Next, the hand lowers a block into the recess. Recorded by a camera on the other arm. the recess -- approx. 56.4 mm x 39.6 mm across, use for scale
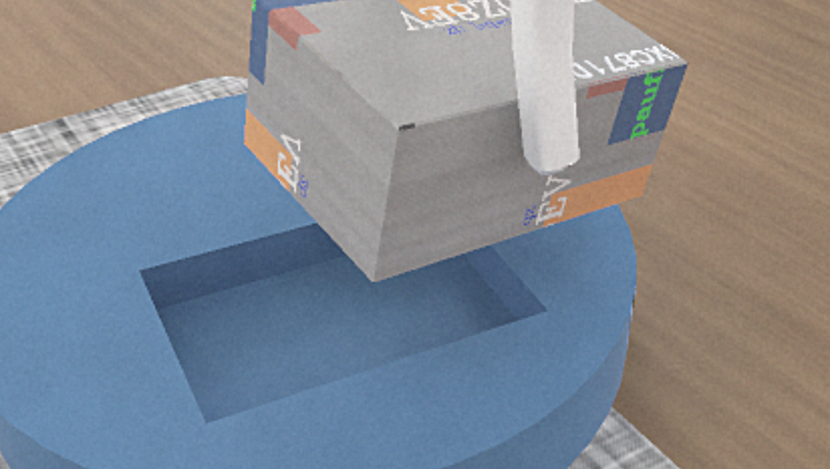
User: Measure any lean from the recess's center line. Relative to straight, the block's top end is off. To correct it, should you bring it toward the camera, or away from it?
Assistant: away
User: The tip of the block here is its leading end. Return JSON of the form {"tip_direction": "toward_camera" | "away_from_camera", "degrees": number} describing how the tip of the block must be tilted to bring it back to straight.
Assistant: {"tip_direction": "toward_camera", "degrees": 2}
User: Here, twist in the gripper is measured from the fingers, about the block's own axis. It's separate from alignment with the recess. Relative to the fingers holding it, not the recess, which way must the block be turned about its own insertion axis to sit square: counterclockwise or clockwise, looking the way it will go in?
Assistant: Clockwise
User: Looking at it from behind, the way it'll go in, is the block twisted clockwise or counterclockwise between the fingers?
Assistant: counterclockwise
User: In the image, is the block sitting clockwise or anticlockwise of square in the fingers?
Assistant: anticlockwise
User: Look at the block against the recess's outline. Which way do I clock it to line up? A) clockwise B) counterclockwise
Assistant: A
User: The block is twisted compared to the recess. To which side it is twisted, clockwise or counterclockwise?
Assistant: Counterclockwise
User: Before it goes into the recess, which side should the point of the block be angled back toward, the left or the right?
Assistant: It should be angled back toward the right.
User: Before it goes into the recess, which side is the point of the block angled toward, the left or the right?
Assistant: It's angled toward the left.
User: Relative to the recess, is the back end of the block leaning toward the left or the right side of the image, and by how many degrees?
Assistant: Toward the right side, 10 degrees
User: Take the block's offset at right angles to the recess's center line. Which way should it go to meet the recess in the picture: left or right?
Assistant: Left
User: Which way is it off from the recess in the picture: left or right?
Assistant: Right
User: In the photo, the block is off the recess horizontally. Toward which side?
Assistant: The right side
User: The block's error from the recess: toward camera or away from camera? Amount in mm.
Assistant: Away from camera, 10 mm.
